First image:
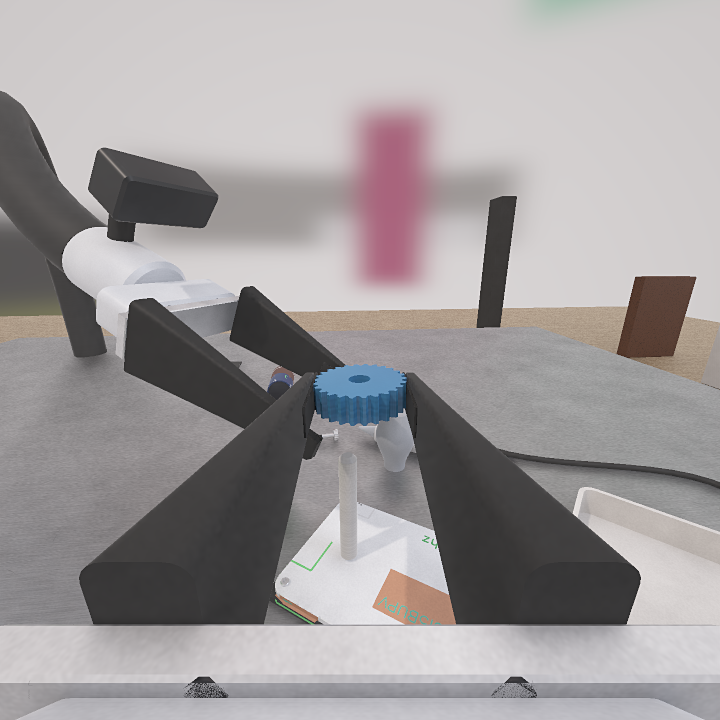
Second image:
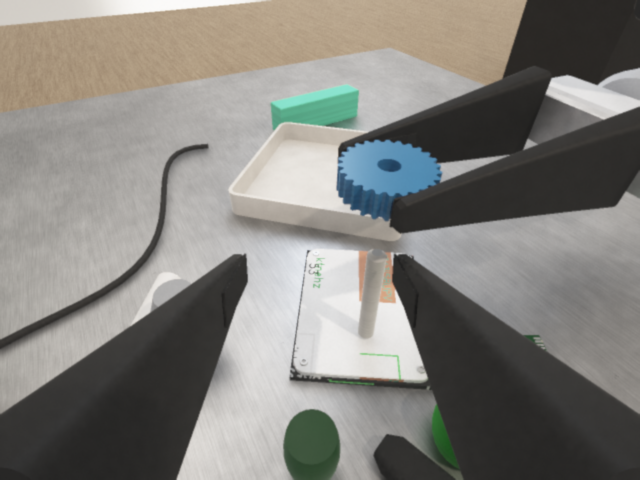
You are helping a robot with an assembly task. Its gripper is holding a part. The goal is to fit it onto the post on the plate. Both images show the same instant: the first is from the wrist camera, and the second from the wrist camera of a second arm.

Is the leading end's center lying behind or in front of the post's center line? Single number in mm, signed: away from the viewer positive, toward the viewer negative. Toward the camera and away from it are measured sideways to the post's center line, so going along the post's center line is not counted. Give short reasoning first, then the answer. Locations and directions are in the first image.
The first image: leading end at [360, 403], post at [347, 454]
The second image: leading end at [385, 189], post at [377, 252]
Let g be the gap along the axis, d the offset away from the first image's camera, and s the offset to the right in the first image
s ≈ 5.7 mm
In the first image it looks 20.7 mm out along the axis: 0.83 g + 0.55 d - 0.01 s = 20.7
In the second image it looks 24.8 mm out along the axis: 0.74 g - 0.41 d + 0.54 s = 24.8
Solving: g = 27.4 mm, d = -3.6 mm
Answer: -3.6
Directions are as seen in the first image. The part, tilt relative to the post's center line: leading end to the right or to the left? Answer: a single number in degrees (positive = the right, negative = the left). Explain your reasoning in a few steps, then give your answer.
Leading end at [360, 403]
10 mm back along its center line: [359, 381]
If it were straight, that would be at [360, 381]
The difference has a component of 0.9 px to the left
At about 2.42 px/mm, that's 0.9 / 2.42 = 0.4 mm
Its top leans asin(0.4 / 10) = 2° that way, so its leading end points to the right
Answer: 2
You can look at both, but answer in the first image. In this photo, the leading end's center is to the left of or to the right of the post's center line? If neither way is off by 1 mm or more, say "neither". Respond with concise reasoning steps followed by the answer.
Leading end at [360, 403], post at [347, 454]
Gap along the axis ≈ 27.4 mm
Pushed straight on, it lands at [360, 459]
Its miss has a component of 12.7 px to the right
Scale that way ≈ 2.21 px/mm
Offset = 12.7 / 2.21 = 5.7 mm
Answer: Right
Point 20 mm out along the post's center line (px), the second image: [382, 215]
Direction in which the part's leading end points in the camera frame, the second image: [-0.02, 0.73, 0.69]
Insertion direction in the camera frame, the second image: [0.00, 0.75, 0.66]
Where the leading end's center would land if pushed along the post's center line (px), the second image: [377, 241]
